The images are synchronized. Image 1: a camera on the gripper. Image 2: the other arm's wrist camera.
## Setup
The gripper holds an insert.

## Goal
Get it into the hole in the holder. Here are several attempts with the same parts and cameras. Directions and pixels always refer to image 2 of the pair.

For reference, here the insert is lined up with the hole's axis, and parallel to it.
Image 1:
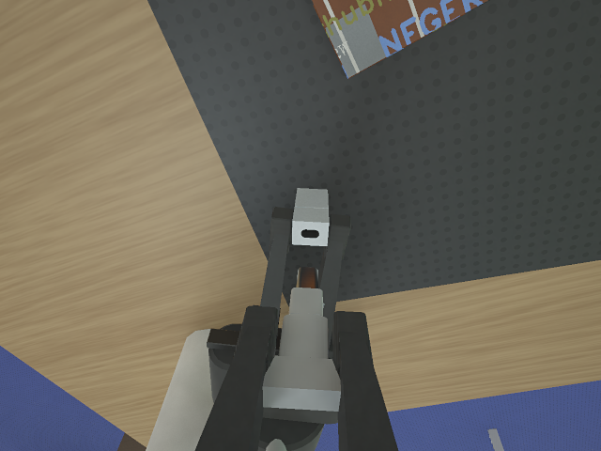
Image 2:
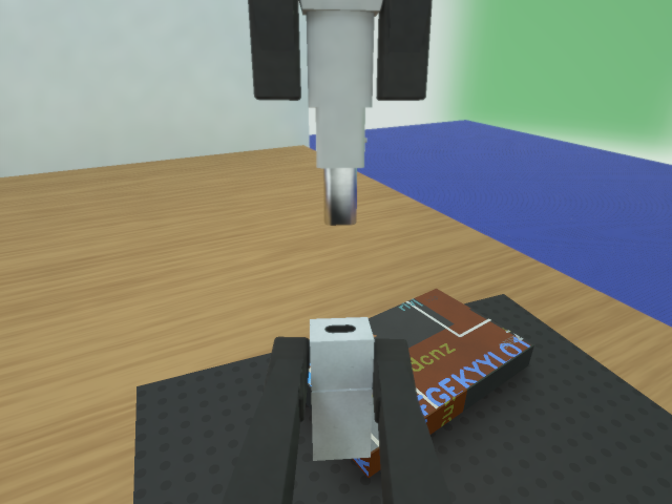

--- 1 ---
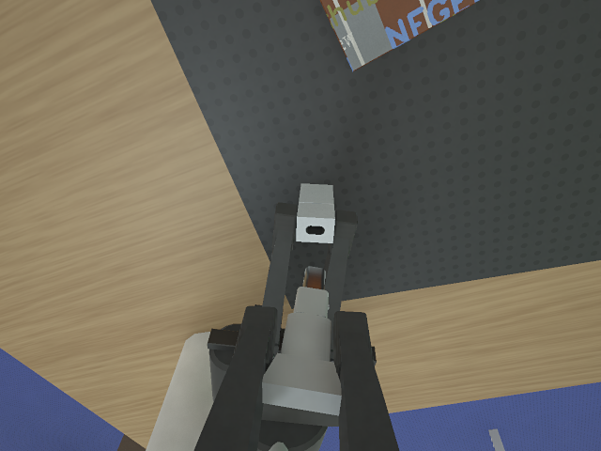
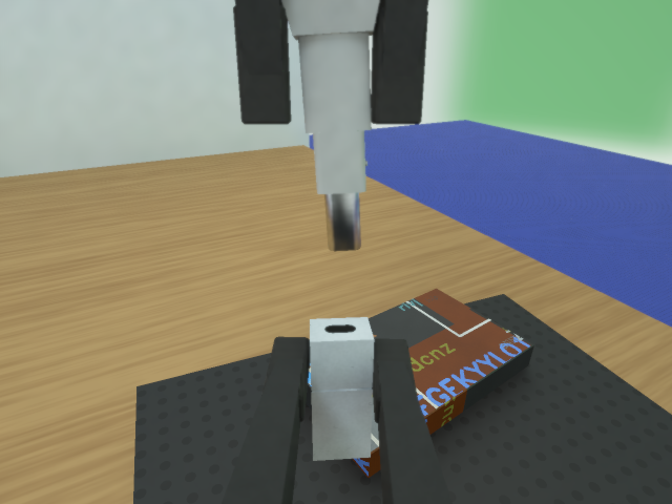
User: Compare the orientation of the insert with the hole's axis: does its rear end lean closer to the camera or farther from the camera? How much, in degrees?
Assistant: 0°
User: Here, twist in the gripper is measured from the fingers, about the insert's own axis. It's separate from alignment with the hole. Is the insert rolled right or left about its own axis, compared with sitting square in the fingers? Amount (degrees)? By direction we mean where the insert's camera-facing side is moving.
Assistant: left, 5°
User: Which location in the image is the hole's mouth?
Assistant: (340, 328)
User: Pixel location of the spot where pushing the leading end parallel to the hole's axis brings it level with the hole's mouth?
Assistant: (344, 337)
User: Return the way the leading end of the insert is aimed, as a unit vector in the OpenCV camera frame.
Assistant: [0.05, 0.94, 0.34]

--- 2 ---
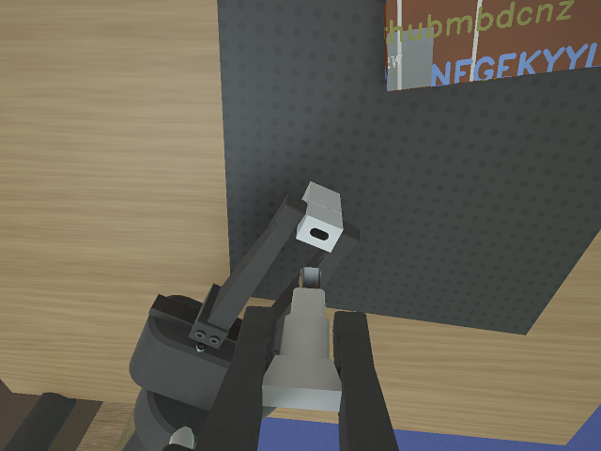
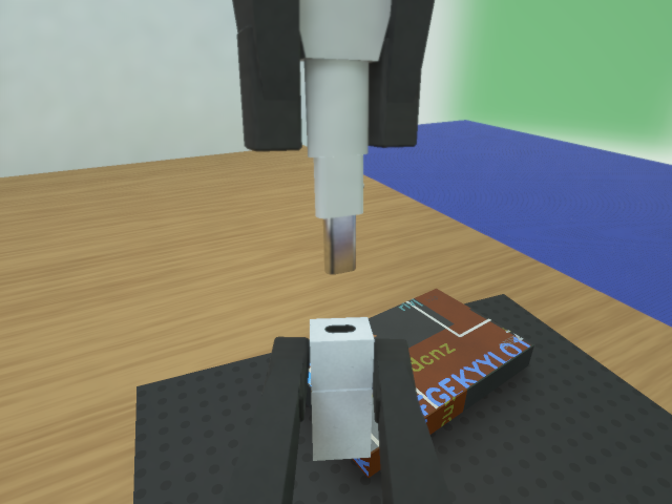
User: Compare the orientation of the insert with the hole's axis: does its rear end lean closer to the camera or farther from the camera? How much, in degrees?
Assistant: 0°
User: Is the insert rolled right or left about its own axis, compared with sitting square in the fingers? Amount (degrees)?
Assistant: 0°
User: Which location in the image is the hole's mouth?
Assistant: (340, 328)
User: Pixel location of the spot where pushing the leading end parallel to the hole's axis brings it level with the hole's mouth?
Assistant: (340, 341)
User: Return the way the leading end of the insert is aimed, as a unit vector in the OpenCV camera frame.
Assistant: [0.01, 0.94, 0.33]

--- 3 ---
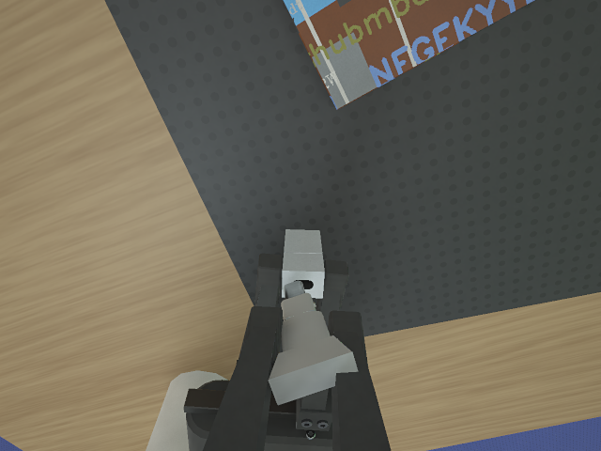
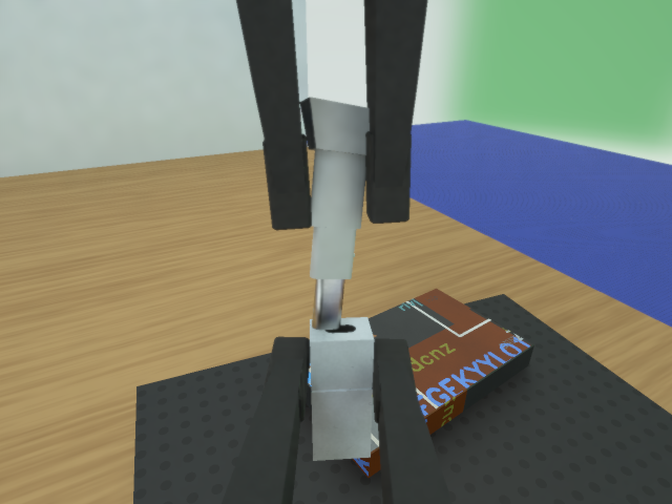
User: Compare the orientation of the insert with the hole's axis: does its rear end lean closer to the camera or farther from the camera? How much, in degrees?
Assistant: farther, 10°
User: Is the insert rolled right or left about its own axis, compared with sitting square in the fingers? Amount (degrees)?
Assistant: right, 19°
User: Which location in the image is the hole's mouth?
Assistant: (340, 328)
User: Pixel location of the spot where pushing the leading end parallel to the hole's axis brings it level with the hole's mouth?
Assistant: (326, 330)
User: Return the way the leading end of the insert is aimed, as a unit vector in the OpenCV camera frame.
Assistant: [-0.09, 0.98, 0.16]
